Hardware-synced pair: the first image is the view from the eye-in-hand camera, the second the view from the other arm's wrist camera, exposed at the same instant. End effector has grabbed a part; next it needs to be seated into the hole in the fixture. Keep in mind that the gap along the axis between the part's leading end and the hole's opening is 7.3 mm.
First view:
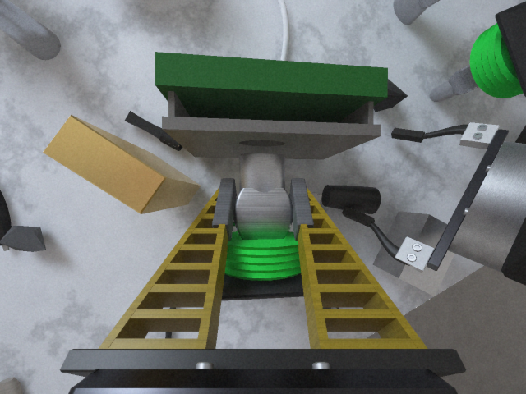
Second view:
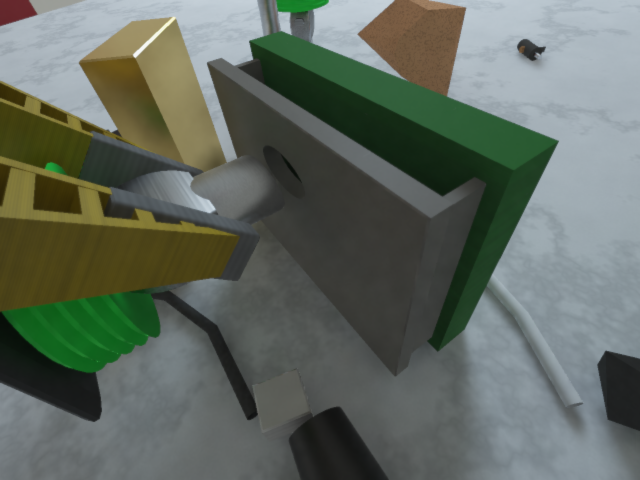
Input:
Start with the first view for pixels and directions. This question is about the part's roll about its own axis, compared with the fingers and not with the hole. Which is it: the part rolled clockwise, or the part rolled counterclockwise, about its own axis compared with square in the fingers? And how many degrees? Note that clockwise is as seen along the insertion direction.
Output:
Clockwise, 6.4 deg

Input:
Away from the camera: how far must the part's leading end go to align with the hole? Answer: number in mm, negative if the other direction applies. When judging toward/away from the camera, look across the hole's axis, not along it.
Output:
0

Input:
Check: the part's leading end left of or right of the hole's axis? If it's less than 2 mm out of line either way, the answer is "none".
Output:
none

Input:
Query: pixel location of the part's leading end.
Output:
(262, 155)

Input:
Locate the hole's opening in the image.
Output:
(262, 143)

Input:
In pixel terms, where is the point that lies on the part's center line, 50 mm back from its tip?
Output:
(262, 235)

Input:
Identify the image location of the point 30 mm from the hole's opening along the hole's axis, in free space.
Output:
(262, 191)

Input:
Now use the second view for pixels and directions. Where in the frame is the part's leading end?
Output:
(264, 180)

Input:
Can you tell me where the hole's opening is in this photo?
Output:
(282, 171)

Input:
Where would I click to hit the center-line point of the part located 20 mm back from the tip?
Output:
(210, 205)

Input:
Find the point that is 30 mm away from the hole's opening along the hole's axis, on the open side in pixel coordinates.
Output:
(202, 209)

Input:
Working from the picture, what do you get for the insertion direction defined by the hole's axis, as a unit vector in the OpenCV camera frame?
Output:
[0.82, -0.47, 0.34]

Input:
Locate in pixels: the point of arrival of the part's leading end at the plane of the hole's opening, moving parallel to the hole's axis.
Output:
(282, 172)

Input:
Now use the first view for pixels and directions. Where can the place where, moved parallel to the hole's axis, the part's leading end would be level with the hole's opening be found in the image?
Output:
(262, 143)

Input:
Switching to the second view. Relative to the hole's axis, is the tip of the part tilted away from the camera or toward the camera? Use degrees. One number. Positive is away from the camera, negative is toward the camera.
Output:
0.0
